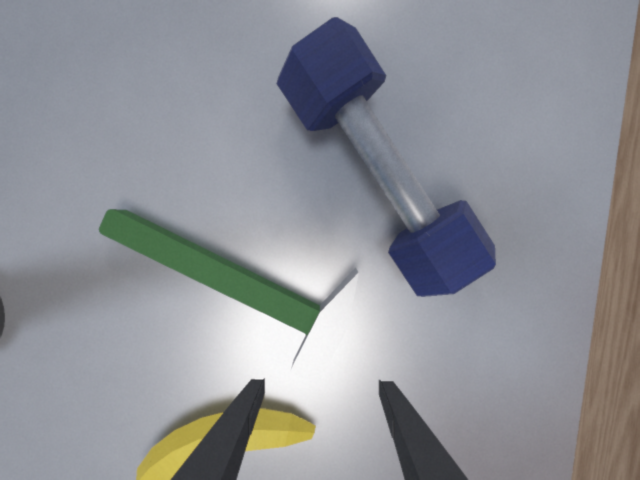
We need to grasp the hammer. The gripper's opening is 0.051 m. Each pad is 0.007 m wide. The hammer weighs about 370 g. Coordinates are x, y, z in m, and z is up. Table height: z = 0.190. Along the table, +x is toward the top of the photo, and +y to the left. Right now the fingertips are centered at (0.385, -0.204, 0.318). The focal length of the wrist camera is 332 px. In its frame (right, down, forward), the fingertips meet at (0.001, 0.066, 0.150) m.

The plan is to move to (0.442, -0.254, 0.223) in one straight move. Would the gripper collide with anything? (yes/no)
yes

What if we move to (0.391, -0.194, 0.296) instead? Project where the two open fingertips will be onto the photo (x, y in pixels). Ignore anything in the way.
(253, 351) and (351, 352)

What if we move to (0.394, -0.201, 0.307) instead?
(263, 355) and (369, 357)

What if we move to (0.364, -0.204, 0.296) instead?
(272, 402) and (370, 404)

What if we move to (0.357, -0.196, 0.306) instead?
(253, 428) and (356, 429)

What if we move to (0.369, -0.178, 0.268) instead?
(237, 367) and (321, 368)

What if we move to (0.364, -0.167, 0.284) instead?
(210, 390) and (302, 392)

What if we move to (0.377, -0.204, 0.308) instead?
(269, 389) and (374, 391)

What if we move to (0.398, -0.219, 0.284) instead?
(302, 331) and (395, 332)
